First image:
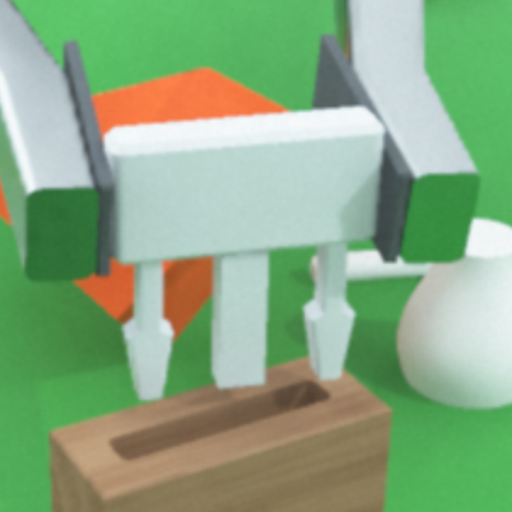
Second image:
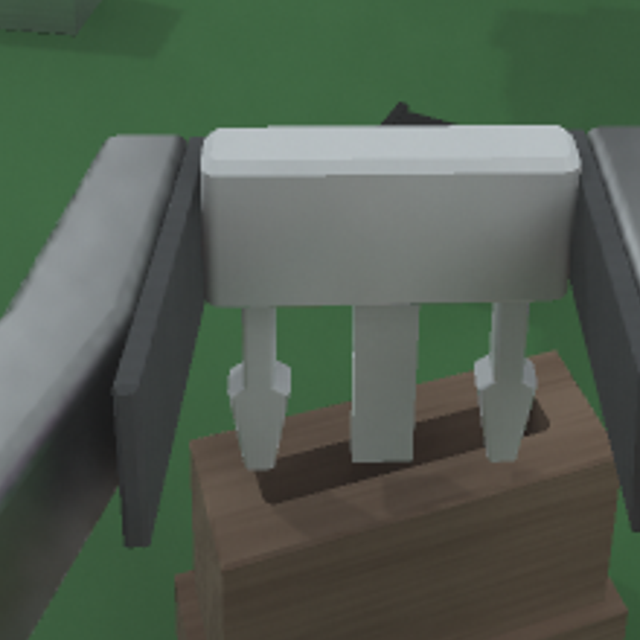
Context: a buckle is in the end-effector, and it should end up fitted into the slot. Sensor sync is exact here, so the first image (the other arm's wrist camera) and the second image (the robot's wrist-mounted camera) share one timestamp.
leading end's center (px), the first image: (237, 380)
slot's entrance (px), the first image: (222, 418)
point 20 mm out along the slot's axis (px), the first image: (224, 289)
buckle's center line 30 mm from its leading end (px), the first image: (243, 182)
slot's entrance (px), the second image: (406, 446)
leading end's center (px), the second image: (381, 448)
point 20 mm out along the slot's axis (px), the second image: (413, 298)
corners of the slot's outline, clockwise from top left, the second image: (252, 464), (532, 392), (553, 429), (265, 507)
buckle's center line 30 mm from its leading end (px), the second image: (389, 212)
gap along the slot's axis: 3.5 mm
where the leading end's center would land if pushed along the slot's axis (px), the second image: (380, 473)
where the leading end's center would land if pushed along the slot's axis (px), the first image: (237, 402)
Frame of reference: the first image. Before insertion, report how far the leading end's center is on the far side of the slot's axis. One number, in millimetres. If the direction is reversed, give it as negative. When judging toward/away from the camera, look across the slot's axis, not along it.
4.2
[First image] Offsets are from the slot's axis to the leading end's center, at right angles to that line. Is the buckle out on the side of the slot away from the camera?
Yes
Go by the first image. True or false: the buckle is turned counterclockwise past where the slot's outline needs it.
False
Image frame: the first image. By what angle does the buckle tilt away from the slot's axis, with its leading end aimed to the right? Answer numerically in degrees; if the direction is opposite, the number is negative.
0
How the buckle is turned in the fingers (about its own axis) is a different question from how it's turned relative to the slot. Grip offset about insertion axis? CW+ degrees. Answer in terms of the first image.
-2°
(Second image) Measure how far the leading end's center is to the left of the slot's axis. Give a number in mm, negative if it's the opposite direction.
2.7
